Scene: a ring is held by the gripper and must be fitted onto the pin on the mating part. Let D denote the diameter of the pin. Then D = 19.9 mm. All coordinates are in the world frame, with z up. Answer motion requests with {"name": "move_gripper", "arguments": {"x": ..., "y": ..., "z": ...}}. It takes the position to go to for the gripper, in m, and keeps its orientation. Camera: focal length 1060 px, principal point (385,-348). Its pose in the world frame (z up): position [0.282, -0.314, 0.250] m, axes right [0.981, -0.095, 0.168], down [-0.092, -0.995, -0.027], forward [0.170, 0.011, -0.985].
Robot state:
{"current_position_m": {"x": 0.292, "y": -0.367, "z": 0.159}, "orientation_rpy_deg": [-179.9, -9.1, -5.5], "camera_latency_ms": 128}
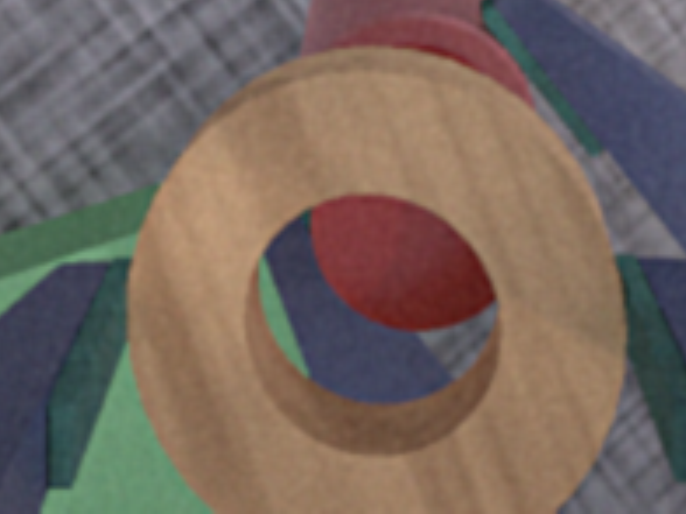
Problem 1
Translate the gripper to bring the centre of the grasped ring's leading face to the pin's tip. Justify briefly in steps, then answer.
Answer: Now at {"x": 0.292, "y": -0.367, "z": 0.159}
Move by {"x": 0.005, "y": 0.003, "z": -0.003}
x: 0.292 + 0.005 = 0.297
y: -0.367 + 0.003 = -0.364
z: 0.159 - 0.003 = 0.156
Answer: {"name": "move_gripper", "arguments": {"x": 0.297, "y": -0.364, "z": 0.156}}
